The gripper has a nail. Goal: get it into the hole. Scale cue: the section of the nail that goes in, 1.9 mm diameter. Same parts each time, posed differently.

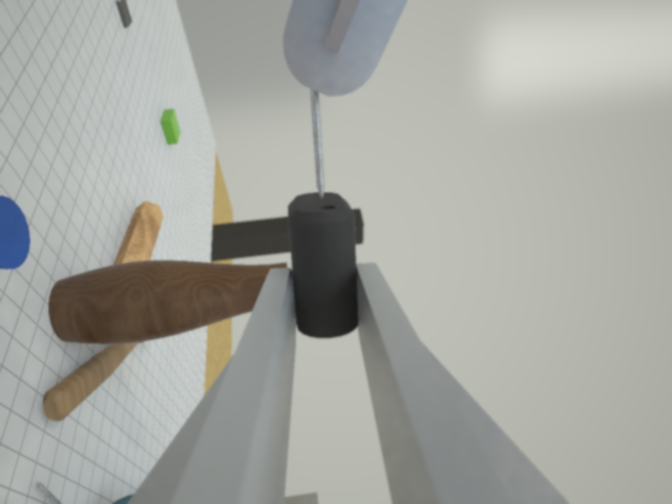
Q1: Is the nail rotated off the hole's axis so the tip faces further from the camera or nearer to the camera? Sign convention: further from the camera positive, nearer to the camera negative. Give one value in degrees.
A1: -6

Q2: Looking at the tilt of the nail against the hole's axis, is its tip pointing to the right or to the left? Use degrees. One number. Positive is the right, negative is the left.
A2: 1

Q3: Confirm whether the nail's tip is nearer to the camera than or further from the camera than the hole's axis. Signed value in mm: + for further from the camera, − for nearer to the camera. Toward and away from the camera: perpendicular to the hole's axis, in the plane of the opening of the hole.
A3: 1

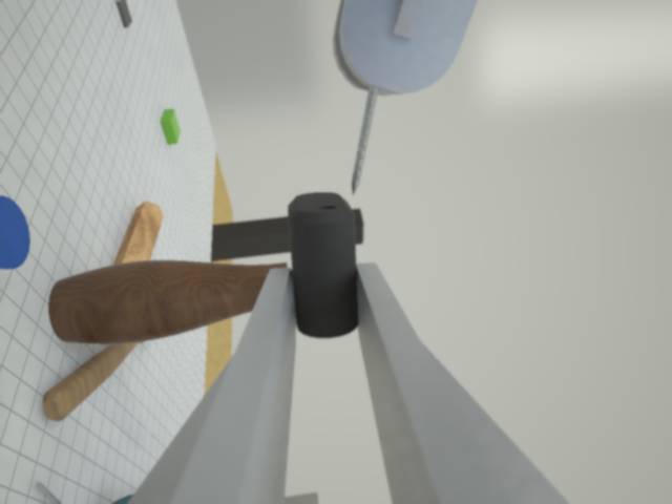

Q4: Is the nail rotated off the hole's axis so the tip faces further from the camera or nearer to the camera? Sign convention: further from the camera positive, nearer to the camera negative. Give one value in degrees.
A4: 22

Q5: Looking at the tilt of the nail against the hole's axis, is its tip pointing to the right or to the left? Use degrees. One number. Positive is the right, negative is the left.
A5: -11

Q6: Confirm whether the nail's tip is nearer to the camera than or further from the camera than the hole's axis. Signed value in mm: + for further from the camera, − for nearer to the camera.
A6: 0

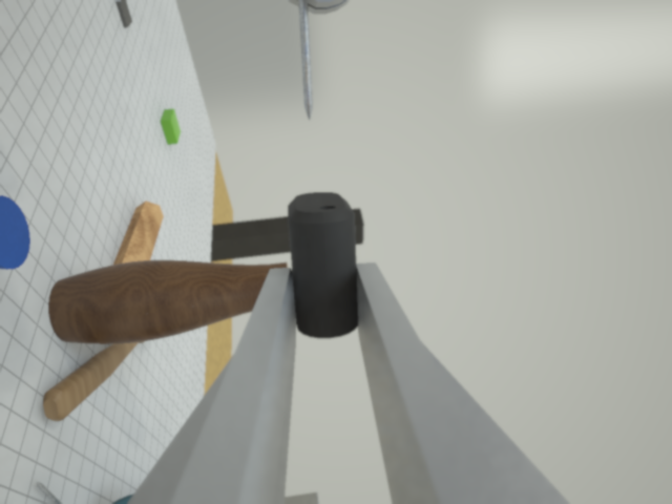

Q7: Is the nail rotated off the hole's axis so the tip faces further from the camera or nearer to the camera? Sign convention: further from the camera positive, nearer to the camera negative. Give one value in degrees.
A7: -1

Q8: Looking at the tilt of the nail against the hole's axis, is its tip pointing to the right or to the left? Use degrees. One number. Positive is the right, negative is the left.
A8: 0

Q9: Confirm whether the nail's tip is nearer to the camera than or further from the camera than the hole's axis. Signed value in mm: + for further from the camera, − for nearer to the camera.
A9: 3

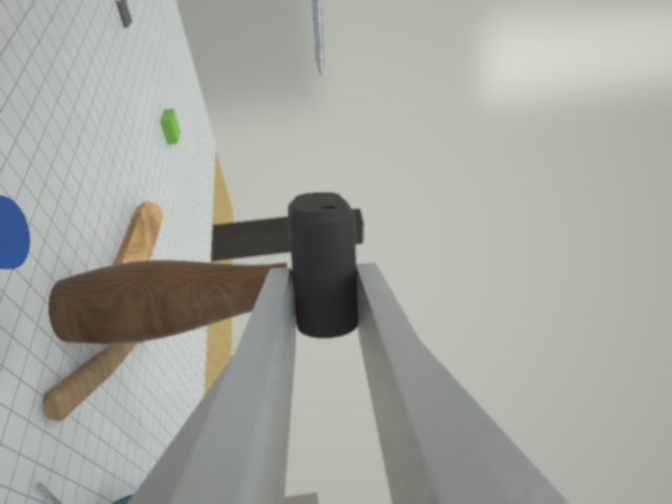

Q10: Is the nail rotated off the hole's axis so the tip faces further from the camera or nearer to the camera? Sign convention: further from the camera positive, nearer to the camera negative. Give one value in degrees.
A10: 0

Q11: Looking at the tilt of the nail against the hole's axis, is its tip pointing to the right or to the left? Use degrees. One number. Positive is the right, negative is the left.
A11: 0

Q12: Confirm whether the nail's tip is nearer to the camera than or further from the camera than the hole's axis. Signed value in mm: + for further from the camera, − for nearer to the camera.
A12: 0

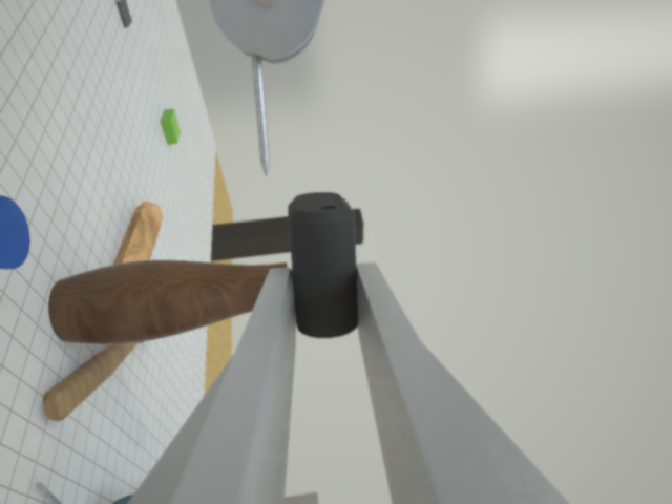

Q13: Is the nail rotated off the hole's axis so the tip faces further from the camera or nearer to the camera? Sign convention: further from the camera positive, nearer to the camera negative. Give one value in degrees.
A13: -15

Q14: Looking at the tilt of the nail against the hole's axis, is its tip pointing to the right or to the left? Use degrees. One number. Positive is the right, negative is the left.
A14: 0

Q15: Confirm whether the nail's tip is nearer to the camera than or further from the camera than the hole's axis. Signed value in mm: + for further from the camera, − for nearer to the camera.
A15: -9

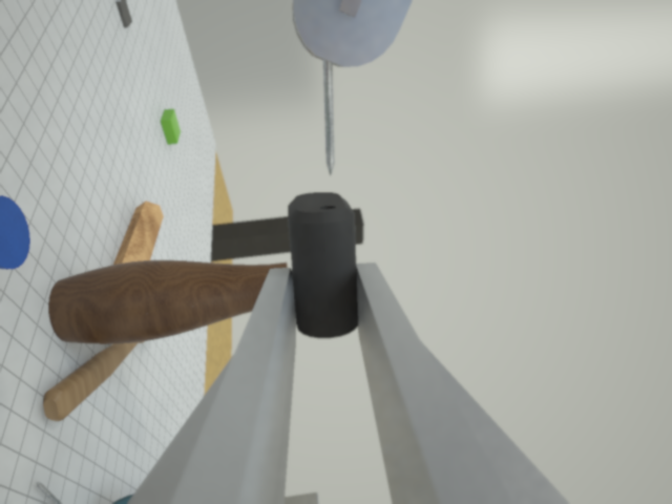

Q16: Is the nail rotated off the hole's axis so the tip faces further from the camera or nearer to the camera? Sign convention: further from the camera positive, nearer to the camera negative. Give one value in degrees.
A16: 10

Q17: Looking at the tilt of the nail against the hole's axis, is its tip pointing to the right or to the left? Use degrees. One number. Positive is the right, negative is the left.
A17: -1

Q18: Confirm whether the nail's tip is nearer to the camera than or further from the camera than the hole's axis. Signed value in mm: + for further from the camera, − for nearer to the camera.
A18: 0

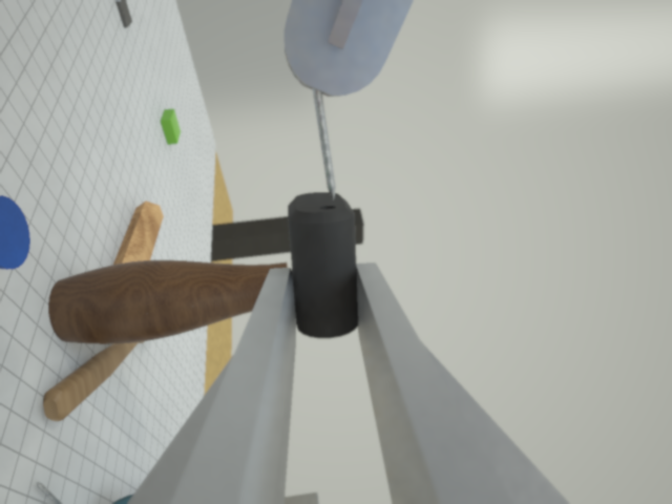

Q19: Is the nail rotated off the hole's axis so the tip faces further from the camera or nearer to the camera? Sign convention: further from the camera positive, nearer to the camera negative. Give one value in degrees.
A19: 6

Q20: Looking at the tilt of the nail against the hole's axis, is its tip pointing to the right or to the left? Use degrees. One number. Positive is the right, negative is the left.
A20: 5

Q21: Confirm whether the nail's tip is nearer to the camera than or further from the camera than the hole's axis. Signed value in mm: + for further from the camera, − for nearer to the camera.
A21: 0
